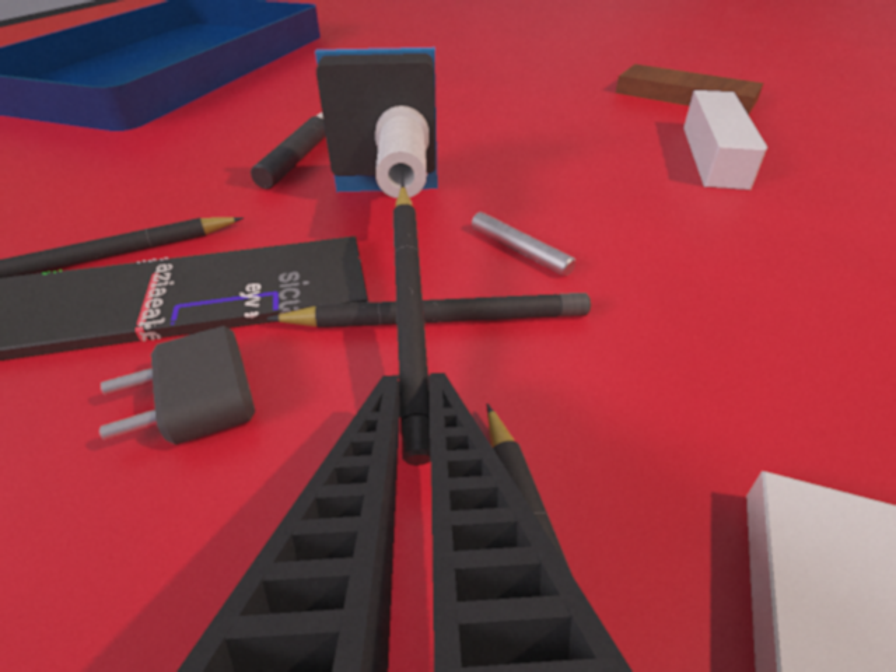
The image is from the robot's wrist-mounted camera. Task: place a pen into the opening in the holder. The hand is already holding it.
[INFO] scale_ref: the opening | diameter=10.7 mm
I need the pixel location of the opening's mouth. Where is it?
(401,175)
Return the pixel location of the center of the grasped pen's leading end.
(402,183)
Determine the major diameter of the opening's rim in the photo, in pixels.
27 px
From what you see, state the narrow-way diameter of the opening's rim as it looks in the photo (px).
25 px
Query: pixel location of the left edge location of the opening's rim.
(387,174)
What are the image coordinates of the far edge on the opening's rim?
(400,188)
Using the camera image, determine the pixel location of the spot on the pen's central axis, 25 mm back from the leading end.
(405,226)
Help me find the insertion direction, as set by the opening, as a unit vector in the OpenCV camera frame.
[-0.05, -0.66, 0.75]
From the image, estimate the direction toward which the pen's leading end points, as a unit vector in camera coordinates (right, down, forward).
[-0.09, -0.79, 0.61]
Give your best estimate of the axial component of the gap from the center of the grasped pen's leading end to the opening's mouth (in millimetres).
4 mm
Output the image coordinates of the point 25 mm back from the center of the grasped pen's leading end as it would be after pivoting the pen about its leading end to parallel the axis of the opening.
(401,214)
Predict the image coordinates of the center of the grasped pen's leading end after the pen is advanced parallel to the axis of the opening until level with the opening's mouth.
(402,178)
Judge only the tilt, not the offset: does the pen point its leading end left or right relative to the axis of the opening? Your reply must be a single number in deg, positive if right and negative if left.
-3
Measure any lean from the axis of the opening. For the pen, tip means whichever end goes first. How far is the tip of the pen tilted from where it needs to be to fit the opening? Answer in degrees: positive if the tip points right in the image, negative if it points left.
-3°
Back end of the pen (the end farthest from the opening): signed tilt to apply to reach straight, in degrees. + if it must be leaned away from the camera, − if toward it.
-11°
